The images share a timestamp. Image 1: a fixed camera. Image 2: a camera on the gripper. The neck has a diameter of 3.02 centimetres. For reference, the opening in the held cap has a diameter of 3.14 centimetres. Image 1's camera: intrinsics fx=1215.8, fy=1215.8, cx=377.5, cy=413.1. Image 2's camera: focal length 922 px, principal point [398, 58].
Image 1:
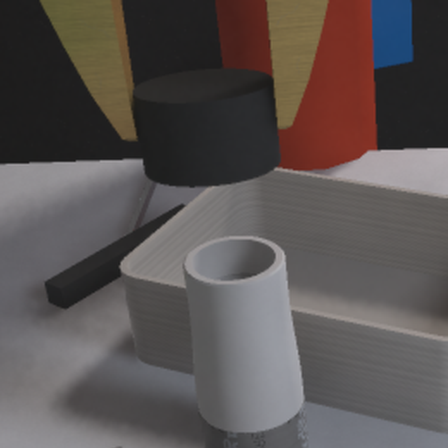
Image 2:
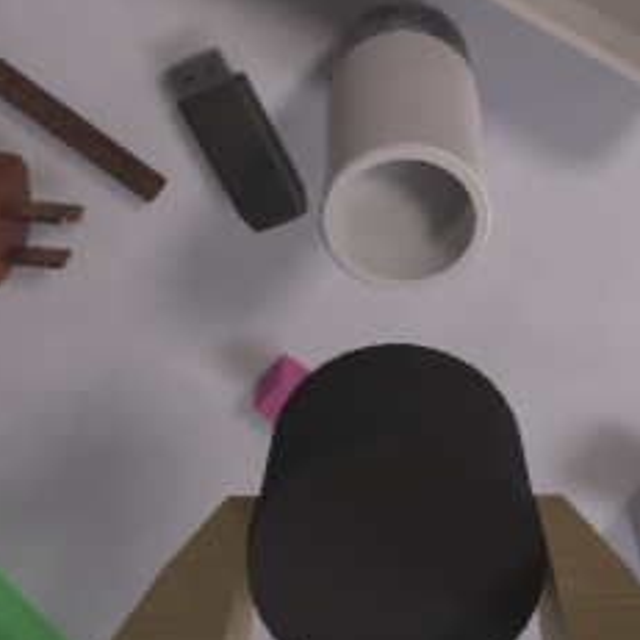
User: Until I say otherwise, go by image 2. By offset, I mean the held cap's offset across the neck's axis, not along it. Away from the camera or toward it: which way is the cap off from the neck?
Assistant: away
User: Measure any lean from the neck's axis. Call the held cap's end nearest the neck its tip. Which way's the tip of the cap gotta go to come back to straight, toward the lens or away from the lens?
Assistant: Toward
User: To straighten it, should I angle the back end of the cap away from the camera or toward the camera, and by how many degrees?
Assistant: Away from the camera, 8 degrees
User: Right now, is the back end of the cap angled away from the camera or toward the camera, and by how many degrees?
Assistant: Toward the camera, 8 degrees
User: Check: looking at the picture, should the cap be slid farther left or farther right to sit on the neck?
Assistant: Farther right
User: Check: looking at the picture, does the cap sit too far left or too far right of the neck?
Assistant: Too far left
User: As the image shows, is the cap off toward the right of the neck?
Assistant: No
